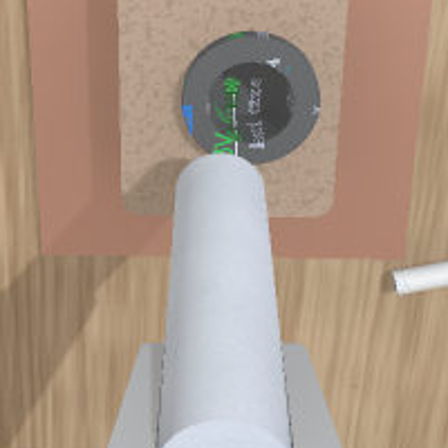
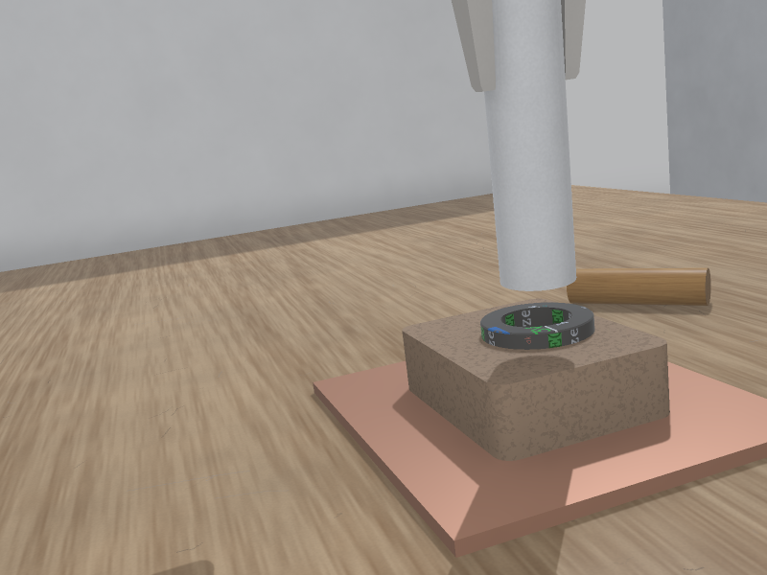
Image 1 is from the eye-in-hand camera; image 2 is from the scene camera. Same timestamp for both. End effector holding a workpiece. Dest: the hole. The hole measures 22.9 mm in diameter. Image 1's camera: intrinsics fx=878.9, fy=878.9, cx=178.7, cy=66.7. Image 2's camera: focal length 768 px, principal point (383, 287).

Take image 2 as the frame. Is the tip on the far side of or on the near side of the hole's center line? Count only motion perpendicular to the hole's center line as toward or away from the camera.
Near side
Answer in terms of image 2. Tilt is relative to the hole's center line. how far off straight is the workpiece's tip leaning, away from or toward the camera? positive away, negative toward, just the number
+3°
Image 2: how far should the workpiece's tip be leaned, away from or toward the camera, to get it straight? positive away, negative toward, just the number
-3°
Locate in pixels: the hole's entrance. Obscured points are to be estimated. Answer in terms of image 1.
(251, 103)
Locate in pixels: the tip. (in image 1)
(220, 192)
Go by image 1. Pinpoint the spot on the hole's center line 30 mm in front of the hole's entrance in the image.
(258, 154)
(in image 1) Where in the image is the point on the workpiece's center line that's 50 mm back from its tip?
(222, 325)
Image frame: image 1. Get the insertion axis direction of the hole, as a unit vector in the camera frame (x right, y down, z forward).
[0.02, -0.35, 0.94]
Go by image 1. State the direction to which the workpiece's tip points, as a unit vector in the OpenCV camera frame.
[0.03, -0.40, 0.92]
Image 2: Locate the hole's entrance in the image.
(536, 316)
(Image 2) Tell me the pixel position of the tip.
(537, 280)
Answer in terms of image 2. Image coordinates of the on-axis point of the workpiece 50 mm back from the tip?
(525, 107)
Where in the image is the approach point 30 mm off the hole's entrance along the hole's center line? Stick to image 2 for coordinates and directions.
(528, 225)
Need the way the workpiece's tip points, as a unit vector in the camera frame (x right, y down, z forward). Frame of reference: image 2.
[0.12, 0.96, 0.27]
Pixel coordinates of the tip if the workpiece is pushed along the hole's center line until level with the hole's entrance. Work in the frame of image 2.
(542, 333)
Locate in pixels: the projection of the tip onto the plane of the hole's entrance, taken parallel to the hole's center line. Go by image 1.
(218, 162)
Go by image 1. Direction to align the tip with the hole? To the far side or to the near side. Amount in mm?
Near side, 16.1 mm
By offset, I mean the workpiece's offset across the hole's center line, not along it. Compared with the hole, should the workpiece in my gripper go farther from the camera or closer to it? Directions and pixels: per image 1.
It should go closer to the camera.
